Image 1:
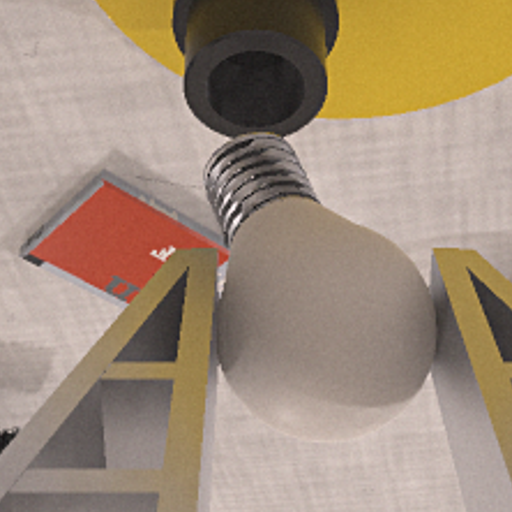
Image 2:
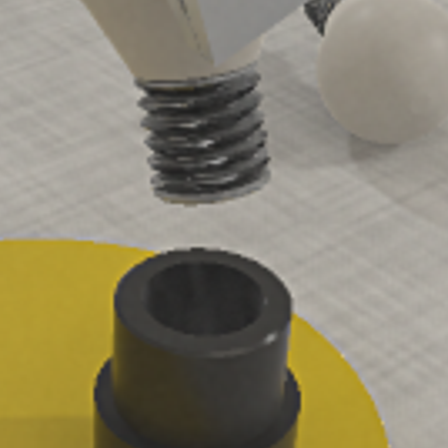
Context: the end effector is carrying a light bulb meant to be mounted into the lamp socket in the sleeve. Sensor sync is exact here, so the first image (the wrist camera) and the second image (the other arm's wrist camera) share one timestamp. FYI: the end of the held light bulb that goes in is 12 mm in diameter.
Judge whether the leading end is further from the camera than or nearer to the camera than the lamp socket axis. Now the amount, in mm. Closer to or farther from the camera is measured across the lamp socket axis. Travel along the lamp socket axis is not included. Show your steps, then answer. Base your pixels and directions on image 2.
Image 2: leading end at (212, 186), lamp socket at (203, 297)
Image 1: leading end at (247, 167), lamp socket at (255, 90)
Let g be the gap along the axis, d the offset away from image 2's camera, and s the offset to the right in image 2
s ≈ 0.2 mm
In image 2 it looks 10.8 mm out along the axis: 0.8 g + 0.6 d = 10.8
In image 1 it looks -1.0 mm across the axis (right is positive): 0.83 d - 0.55 s = -1.0
Solving: g = 14.3 mm, d = -1.1 mm
Final answer: nearer, 1.1 mm
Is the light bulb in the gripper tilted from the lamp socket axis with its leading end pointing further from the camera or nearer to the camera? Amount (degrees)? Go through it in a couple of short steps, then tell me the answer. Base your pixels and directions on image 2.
If it were straight, the light bulb would be seen about 57° from end-on
It's seen about 73° from end-on
Its tail end leans 73 - 57 = 16° further from the camera, so its leading end points nearer to the camera
Final answer: nearer, 16 degrees
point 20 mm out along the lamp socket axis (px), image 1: (255, 204)
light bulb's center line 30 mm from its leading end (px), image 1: (337, 357)
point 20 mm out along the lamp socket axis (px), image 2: (214, 129)
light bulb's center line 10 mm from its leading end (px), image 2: (198, 84)
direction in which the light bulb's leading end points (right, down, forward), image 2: [0.13, 0.91, 0.40]
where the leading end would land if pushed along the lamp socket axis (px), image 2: (205, 303)
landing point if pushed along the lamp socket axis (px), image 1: (248, 88)
